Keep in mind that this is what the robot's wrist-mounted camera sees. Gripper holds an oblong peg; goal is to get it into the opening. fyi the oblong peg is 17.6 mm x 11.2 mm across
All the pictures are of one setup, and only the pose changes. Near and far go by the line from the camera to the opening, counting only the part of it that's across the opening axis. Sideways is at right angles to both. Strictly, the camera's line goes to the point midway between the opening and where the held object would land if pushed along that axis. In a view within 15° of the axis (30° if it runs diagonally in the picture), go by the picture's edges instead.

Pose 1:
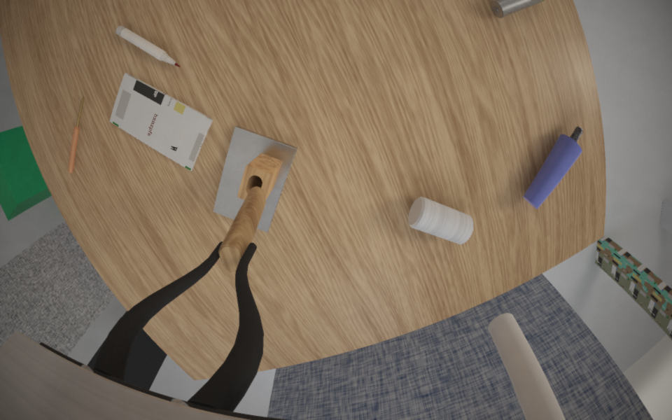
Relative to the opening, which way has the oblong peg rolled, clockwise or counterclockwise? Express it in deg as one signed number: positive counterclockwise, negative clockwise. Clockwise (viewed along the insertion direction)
29
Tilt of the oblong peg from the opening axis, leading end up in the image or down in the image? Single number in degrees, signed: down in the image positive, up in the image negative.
-2
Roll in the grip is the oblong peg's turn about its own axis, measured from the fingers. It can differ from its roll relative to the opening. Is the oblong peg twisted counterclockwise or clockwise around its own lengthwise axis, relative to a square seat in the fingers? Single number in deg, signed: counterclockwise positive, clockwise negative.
8
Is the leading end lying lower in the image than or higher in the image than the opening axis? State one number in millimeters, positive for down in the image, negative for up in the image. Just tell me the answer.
4.6
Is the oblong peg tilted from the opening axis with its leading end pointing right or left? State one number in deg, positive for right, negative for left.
-4
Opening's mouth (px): (254, 186)
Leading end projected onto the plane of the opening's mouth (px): (261, 191)

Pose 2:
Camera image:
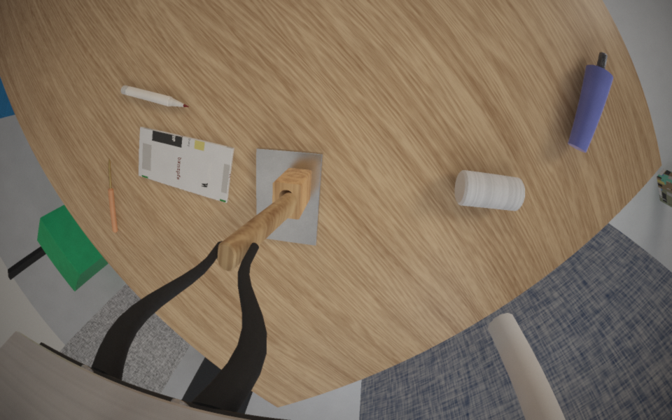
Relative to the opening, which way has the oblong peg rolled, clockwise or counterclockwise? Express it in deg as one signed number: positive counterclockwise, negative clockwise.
-12
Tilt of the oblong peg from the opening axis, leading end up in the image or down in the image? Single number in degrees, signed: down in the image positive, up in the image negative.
1
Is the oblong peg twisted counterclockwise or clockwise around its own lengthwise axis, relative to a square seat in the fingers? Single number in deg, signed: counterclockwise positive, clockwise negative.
-17
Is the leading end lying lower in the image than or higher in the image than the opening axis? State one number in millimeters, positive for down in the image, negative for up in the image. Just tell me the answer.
-1.6
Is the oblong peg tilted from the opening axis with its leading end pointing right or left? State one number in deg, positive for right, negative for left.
9
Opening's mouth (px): (286, 201)
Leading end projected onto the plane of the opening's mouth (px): (292, 199)

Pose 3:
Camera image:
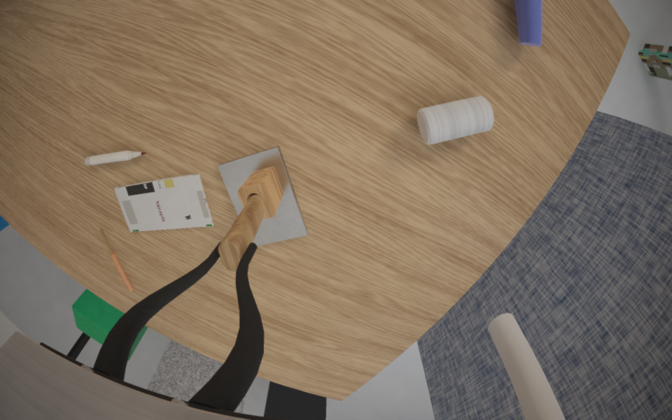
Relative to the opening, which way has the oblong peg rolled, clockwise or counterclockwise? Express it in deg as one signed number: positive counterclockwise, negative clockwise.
-6
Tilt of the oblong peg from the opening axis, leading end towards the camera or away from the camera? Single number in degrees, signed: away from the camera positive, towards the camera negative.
9
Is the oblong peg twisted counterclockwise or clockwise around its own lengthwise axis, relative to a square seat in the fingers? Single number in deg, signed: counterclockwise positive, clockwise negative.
10
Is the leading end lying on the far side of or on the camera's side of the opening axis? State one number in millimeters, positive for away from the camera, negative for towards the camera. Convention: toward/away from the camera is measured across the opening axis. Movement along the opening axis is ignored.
-2.3
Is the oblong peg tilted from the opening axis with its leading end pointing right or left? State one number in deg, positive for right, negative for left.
0
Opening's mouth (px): (255, 203)
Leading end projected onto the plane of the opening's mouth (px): (259, 202)

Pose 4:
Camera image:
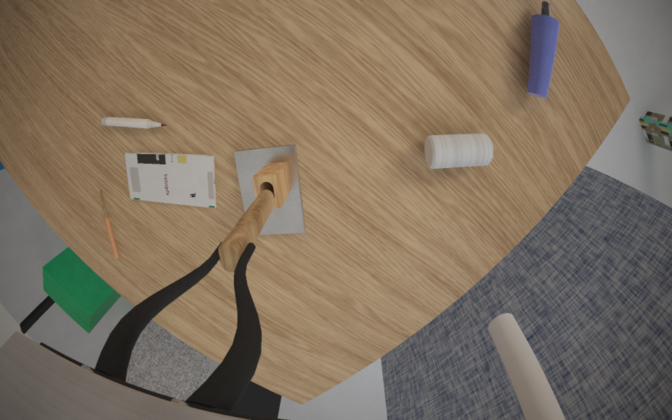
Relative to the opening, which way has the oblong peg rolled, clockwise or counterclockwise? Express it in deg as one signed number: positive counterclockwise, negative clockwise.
-5
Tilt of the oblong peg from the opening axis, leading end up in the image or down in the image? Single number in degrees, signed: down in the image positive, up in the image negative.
0
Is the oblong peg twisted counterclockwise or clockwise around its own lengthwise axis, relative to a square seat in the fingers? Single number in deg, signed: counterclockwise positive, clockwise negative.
0
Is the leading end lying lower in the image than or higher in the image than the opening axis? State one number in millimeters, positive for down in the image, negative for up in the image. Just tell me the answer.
-1.5
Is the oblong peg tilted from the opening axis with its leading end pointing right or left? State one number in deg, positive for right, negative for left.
0
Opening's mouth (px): (267, 192)
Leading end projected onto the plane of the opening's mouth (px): (274, 190)

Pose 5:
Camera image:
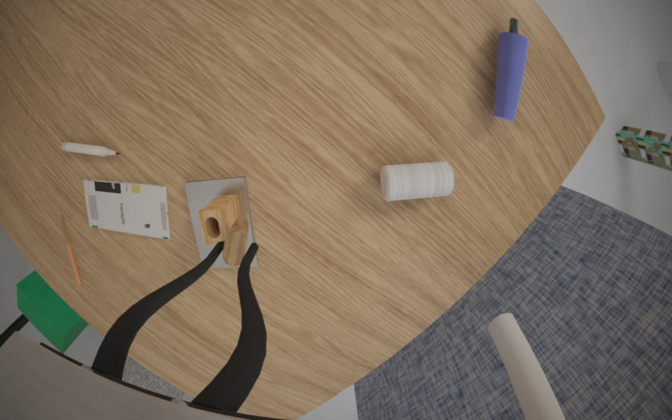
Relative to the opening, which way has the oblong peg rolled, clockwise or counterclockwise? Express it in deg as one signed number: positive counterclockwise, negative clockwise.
-19
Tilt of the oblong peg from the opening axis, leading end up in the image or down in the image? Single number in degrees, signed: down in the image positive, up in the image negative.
13
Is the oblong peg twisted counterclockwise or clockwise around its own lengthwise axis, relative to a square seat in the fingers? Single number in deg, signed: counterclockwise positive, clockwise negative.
-12
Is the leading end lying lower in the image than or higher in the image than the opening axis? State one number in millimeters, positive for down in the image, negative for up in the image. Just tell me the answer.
-1.6
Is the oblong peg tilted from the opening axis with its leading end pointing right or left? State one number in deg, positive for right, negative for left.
-14
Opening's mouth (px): (212, 227)
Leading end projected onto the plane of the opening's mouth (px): (242, 225)

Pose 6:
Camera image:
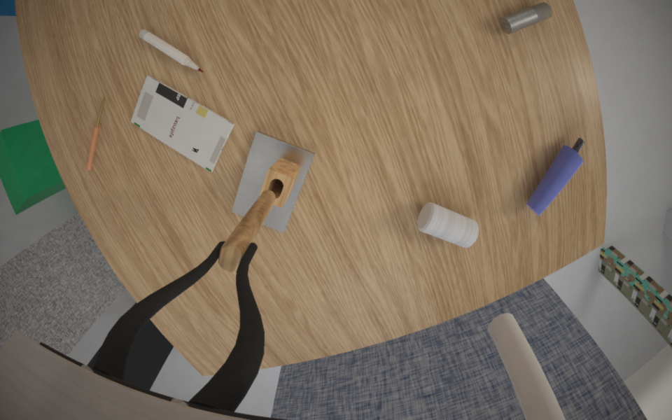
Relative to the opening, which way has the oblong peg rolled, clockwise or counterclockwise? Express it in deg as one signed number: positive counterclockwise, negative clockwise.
0
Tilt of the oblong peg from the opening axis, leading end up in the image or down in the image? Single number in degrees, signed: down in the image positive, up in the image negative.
0
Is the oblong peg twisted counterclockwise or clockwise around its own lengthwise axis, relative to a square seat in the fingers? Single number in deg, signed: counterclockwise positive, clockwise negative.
-22
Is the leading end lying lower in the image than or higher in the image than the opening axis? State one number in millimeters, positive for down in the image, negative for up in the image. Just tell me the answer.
-0.2
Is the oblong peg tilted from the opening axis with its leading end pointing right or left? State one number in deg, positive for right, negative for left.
0
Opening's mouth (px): (275, 188)
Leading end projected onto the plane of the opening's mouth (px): (275, 188)
